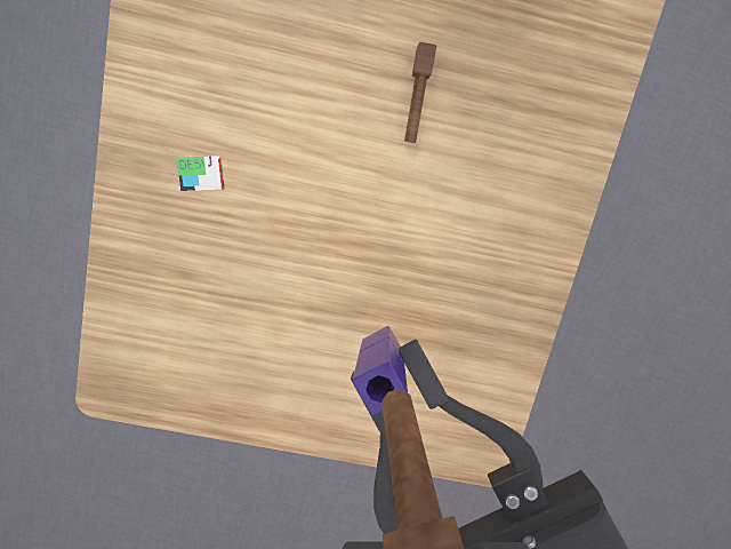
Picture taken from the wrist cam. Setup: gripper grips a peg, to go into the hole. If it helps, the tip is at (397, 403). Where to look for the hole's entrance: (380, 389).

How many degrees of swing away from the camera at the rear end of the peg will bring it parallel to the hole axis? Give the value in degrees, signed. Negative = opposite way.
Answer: -9
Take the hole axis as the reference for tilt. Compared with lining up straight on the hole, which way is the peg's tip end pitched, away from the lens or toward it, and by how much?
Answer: Toward the lens, 9°
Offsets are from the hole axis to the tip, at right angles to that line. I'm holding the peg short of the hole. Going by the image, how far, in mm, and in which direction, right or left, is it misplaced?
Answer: 5.2 mm, right
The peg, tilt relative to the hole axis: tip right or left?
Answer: Left
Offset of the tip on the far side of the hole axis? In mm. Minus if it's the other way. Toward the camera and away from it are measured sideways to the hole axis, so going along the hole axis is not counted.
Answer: -3.5
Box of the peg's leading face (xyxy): [382, 389, 412, 416]
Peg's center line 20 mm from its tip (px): (406, 451)
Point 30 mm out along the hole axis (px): (377, 434)
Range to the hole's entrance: 14.0 cm
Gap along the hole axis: 18.9 mm
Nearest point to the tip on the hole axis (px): (378, 415)
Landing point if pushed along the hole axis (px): (396, 378)
